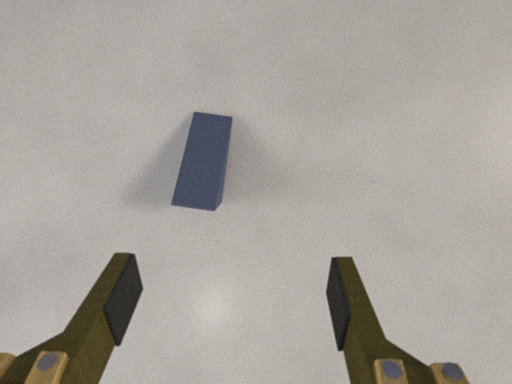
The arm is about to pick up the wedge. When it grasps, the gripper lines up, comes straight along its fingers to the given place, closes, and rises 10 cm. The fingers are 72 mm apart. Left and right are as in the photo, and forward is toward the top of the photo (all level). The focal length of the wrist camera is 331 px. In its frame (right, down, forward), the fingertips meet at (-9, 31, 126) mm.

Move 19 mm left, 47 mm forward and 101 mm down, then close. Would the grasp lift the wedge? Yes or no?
No
